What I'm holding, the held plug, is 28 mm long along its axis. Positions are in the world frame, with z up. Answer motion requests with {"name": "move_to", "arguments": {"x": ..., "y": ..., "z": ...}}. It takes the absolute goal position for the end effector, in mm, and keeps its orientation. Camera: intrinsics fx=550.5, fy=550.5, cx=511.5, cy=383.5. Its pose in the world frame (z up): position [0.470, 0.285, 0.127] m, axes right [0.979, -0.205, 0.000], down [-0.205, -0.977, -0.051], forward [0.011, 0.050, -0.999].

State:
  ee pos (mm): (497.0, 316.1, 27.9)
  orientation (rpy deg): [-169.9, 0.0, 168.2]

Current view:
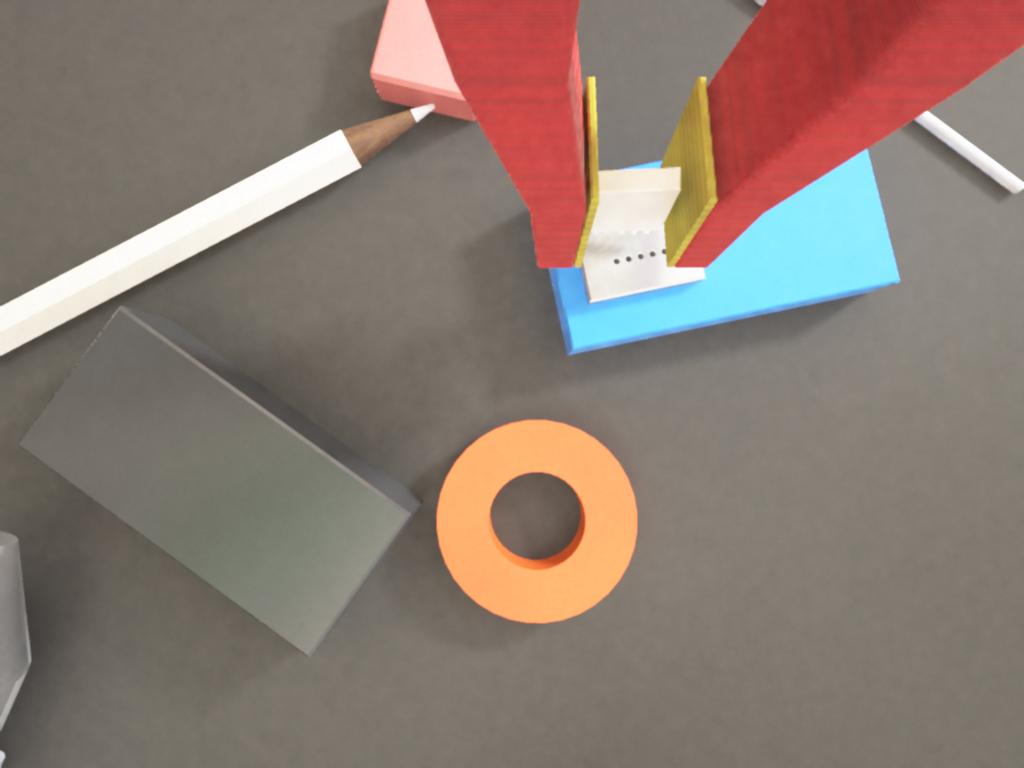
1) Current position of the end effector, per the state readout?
(497.0, 316.1, 27.9)

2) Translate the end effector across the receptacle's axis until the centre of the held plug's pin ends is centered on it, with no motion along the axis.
{"name": "move_to", "arguments": {"x": 500.5, "y": 311.0, "z": 27.9}}
